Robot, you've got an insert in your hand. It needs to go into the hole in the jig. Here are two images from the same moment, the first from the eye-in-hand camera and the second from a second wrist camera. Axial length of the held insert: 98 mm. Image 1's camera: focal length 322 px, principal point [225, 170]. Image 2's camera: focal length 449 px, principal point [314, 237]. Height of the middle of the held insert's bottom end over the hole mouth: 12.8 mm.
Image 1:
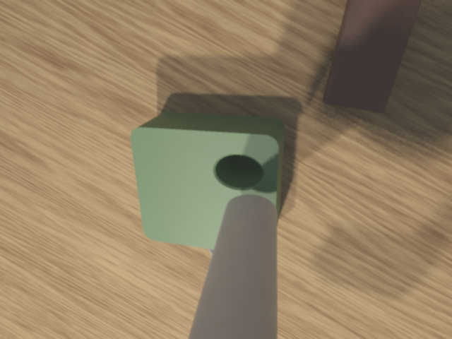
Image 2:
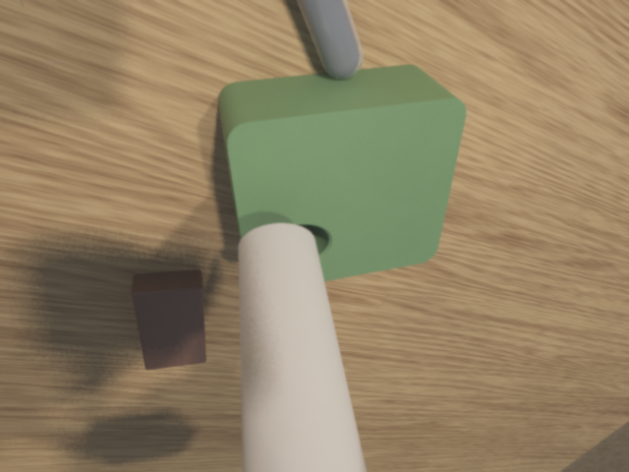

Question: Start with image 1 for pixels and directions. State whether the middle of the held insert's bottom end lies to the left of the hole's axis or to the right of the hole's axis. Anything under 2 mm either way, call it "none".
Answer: right
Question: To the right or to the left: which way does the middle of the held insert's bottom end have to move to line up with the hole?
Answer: left
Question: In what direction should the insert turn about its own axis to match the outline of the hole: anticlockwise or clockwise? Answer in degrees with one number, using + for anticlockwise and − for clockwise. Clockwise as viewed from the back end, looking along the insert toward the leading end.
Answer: +1
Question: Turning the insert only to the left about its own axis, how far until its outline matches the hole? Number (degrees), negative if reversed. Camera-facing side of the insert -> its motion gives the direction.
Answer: +1
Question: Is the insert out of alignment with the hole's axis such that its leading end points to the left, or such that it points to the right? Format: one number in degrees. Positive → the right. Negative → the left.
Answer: -5
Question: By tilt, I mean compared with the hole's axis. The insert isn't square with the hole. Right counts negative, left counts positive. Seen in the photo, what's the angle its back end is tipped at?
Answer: -5°
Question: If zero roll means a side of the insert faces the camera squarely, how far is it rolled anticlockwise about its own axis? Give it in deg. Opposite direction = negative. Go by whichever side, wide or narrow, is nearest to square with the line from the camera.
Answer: +5
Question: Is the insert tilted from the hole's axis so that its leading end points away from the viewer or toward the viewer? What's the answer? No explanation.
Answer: away
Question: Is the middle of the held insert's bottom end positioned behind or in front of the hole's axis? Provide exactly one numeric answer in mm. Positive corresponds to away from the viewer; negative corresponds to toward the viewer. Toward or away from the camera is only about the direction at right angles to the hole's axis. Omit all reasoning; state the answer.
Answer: +9.3
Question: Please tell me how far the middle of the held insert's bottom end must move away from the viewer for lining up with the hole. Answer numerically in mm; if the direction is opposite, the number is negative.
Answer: -9.3
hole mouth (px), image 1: [238, 172]
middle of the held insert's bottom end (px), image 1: [250, 211]
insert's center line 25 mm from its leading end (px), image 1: [246, 244]
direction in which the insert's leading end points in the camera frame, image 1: [0.14, -0.39, 0.91]
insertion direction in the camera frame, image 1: [0.24, -0.40, 0.89]
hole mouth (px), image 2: [297, 246]
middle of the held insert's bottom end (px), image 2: [277, 245]
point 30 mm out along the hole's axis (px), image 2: [318, 310]
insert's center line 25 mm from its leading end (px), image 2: [284, 307]
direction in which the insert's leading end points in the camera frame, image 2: [-0.14, -0.63, 0.76]
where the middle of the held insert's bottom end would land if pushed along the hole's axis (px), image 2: [270, 221]
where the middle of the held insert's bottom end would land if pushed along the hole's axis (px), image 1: [255, 197]
